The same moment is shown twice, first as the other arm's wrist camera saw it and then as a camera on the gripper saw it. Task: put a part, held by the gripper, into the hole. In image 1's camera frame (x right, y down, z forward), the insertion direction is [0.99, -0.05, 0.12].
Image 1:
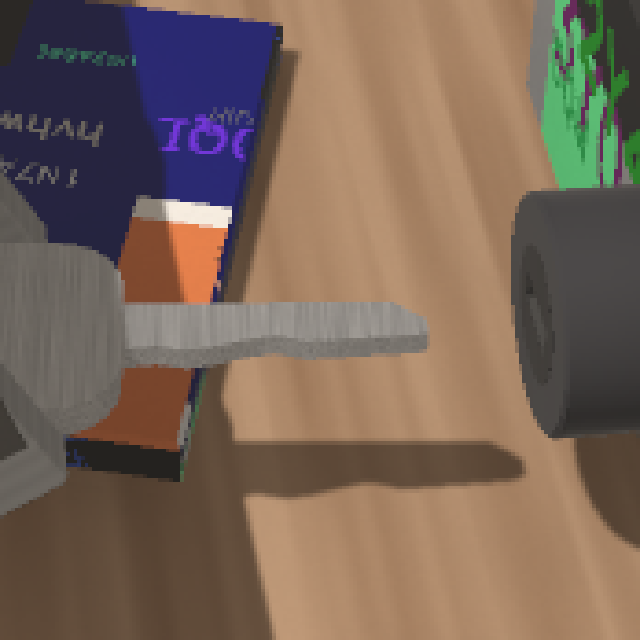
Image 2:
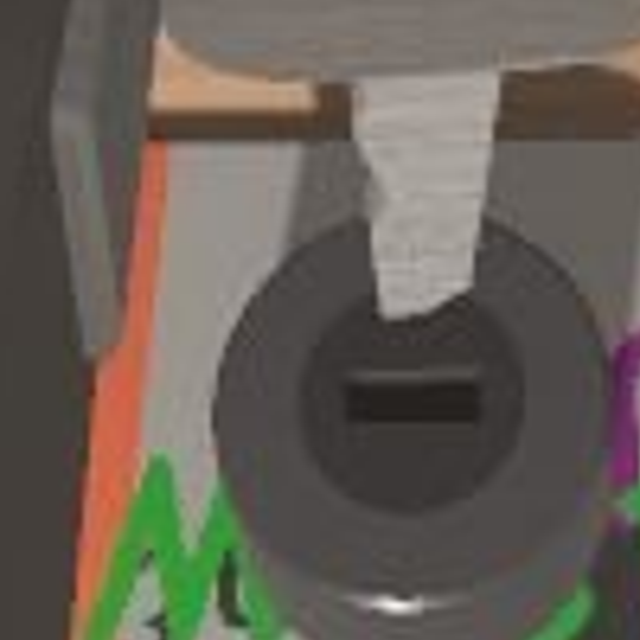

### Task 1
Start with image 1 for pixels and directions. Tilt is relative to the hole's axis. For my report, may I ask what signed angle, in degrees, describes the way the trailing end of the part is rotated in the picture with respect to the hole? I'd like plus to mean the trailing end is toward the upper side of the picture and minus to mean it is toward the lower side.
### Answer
+4°

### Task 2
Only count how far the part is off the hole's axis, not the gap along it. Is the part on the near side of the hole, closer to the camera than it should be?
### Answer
No

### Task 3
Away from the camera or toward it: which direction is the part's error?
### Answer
Away from the camera.

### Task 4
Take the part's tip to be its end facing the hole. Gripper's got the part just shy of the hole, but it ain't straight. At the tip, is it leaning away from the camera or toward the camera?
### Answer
Toward

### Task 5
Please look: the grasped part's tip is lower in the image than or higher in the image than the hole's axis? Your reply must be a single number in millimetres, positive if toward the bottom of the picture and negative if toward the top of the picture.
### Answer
1.1

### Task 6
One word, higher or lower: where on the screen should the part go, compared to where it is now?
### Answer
higher

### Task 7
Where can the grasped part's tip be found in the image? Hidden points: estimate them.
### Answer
x=426, y=335

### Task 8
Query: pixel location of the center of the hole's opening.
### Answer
x=536, y=314

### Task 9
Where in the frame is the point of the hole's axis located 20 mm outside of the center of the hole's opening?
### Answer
x=319, y=330

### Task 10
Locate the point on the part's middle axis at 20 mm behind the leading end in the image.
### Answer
x=207, y=336

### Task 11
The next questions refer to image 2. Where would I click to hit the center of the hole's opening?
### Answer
x=412, y=396

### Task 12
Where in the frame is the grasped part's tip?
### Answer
x=401, y=295

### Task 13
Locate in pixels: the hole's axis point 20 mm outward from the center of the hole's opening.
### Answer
x=390, y=244

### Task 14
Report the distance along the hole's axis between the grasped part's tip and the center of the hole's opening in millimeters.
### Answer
10.1 mm

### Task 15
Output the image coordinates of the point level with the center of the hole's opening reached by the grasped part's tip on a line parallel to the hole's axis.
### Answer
x=411, y=368

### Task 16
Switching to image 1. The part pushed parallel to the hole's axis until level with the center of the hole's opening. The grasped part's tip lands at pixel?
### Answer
x=535, y=326
